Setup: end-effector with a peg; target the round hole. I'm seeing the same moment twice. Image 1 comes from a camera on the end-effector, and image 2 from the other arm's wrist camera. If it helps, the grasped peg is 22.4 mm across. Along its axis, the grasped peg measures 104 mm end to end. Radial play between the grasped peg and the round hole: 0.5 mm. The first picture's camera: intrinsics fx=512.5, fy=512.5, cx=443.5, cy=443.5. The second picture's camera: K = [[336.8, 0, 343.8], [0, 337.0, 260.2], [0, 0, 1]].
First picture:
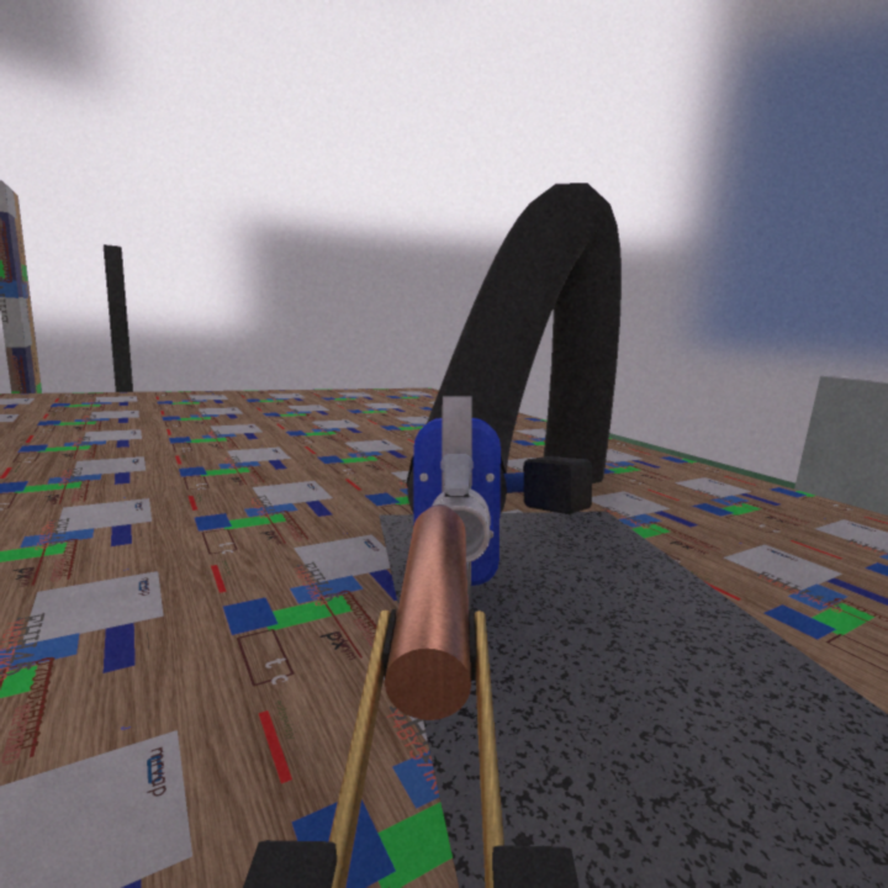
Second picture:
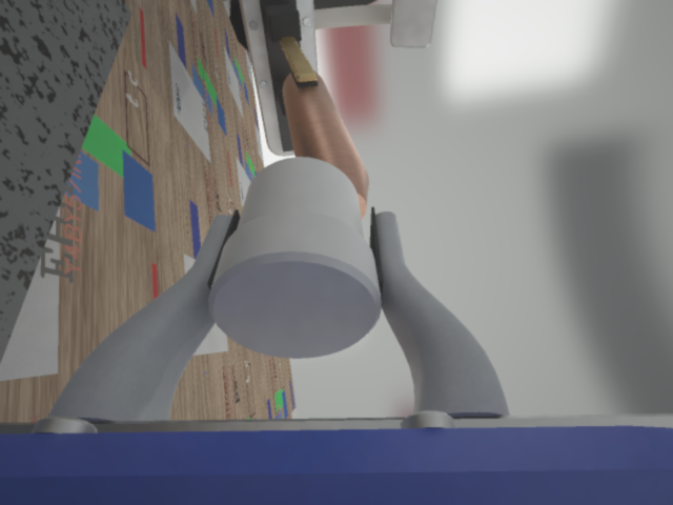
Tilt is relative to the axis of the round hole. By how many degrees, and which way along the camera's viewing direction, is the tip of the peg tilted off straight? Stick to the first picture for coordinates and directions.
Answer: 8° toward the camera
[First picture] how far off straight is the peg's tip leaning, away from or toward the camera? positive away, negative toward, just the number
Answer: -8°
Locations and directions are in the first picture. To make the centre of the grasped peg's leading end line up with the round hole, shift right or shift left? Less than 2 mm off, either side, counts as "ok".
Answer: Right
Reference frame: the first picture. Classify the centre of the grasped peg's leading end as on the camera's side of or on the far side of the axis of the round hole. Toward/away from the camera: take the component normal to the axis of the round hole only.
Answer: Camera's side
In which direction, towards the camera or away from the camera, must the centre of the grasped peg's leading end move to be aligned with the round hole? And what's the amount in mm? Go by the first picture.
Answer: 10 mm away
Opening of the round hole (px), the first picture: (460, 534)
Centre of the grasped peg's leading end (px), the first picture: (440, 518)
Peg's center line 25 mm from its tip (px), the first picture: (438, 544)
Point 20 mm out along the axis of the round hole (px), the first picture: (460, 549)
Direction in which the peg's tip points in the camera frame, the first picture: [0.02, -0.27, 0.96]
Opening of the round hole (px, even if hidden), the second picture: (303, 207)
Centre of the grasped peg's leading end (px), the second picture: (343, 211)
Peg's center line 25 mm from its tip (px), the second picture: (329, 169)
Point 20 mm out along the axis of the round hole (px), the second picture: (305, 168)
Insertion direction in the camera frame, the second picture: [0.05, 0.70, -0.71]
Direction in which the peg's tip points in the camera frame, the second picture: [0.19, 0.69, -0.70]
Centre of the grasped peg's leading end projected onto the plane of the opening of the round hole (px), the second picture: (345, 232)
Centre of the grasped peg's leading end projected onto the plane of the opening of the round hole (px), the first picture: (440, 512)
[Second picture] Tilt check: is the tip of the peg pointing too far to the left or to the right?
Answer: right
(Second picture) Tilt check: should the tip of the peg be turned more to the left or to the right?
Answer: left
